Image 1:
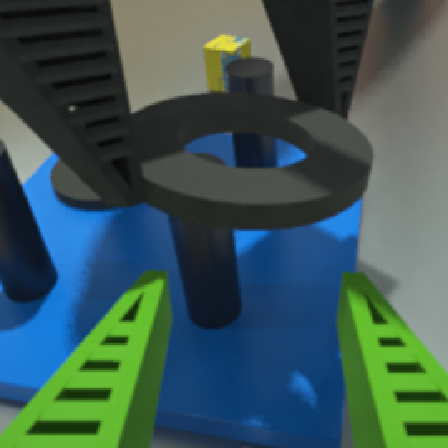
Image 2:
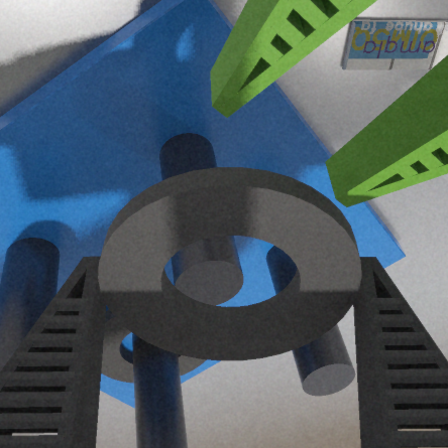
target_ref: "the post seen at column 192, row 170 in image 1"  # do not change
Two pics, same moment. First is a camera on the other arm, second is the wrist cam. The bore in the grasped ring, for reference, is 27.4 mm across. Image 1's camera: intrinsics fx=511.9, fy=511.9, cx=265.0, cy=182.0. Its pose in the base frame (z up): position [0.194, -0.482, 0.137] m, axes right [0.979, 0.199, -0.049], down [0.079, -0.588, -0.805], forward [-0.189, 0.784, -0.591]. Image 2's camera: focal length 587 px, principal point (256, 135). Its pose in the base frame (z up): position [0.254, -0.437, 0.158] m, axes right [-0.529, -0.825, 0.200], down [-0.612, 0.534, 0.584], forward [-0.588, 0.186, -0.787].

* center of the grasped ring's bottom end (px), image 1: (244, 160)
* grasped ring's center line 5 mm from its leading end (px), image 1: (246, 138)
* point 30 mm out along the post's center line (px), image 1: (174, 60)
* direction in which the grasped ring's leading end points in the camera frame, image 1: [-0.08, 0.87, 0.49]
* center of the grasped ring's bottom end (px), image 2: (231, 263)
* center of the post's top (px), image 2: (209, 284)
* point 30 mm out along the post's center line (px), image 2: (229, 397)
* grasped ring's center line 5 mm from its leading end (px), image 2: (230, 283)
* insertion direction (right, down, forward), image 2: [-0.20, -0.58, 0.79]
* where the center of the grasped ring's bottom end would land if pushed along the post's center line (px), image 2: (219, 211)
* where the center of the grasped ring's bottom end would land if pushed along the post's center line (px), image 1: (249, 217)
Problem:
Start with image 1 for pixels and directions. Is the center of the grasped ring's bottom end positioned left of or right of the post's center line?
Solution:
right
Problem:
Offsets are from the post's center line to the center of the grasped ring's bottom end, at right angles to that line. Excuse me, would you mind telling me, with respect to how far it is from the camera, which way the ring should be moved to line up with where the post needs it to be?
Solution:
Farther from the camera
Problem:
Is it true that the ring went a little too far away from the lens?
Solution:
No
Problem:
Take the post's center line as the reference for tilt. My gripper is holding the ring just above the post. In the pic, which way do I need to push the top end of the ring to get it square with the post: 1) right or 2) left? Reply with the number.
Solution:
2
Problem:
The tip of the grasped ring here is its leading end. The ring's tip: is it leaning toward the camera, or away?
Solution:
toward
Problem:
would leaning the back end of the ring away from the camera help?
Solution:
no
